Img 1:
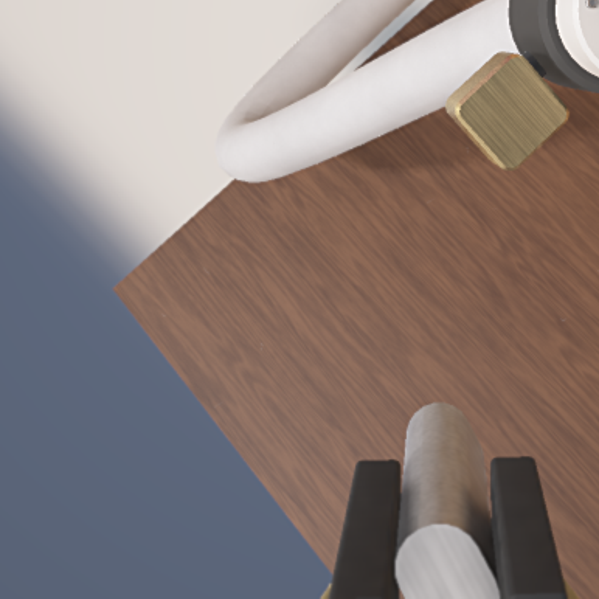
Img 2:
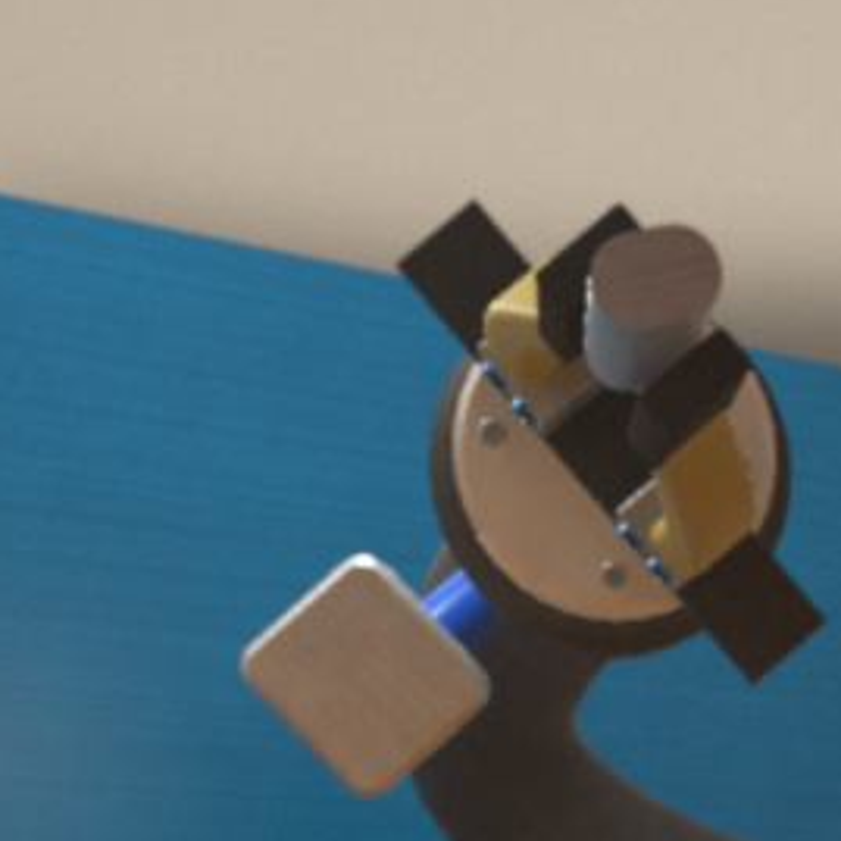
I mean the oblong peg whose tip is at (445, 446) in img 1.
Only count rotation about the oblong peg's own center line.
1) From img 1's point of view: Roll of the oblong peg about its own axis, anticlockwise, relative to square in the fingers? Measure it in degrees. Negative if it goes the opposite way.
27

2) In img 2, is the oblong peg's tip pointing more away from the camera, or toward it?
toward
